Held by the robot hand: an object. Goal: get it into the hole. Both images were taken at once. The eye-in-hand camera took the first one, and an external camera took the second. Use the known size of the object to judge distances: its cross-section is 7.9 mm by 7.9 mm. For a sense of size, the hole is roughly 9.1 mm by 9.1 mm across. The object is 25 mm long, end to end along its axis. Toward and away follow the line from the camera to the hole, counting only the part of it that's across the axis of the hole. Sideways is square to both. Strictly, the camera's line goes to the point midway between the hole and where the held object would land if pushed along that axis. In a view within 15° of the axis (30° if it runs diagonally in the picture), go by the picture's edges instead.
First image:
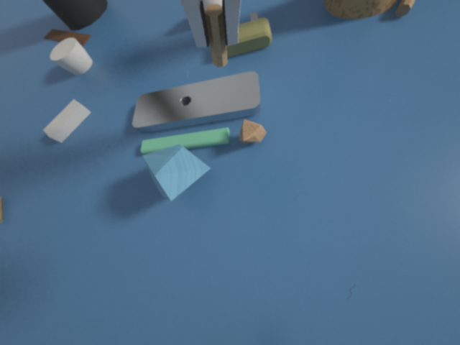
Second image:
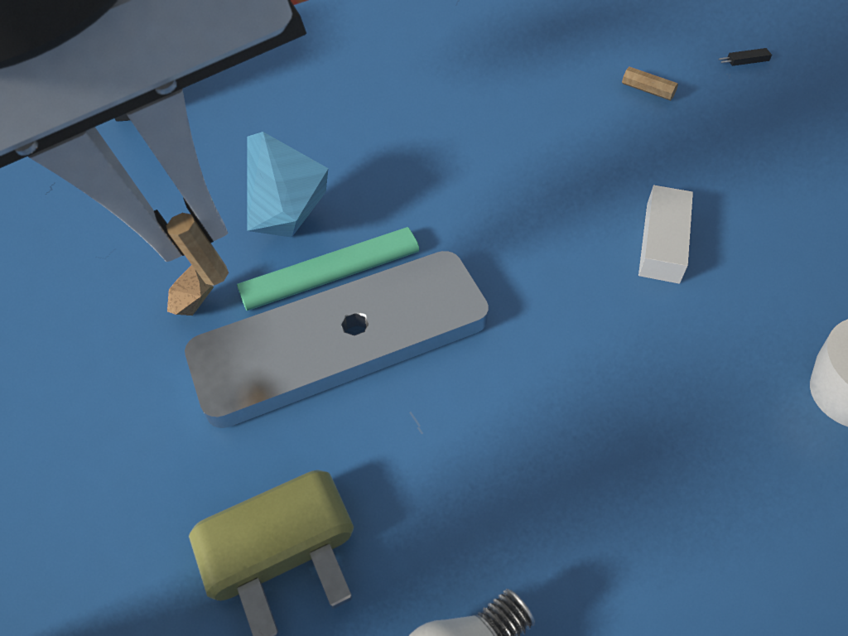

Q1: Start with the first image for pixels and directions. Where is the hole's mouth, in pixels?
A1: [185, 100]

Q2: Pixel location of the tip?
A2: [220, 61]

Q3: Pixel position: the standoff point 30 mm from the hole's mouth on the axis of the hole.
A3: [164, 68]

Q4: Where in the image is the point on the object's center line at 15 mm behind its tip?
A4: [216, 33]

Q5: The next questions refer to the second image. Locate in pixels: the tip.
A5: [215, 274]

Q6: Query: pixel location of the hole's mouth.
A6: [354, 323]

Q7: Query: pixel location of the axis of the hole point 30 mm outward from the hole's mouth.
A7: [346, 269]

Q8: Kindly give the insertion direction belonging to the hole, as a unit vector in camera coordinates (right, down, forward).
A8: [0.01, 0.59, 0.81]

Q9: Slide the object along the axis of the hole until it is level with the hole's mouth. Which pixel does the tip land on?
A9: [239, 336]

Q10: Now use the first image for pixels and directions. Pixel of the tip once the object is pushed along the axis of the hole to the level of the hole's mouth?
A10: [233, 103]

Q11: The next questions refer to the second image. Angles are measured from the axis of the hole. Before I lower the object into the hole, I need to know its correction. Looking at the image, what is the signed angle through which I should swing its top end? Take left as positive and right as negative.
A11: -10°

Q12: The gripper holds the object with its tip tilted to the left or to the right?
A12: The tip is tilted to the right.

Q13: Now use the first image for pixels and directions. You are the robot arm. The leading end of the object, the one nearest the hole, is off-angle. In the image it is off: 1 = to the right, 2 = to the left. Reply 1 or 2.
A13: 2
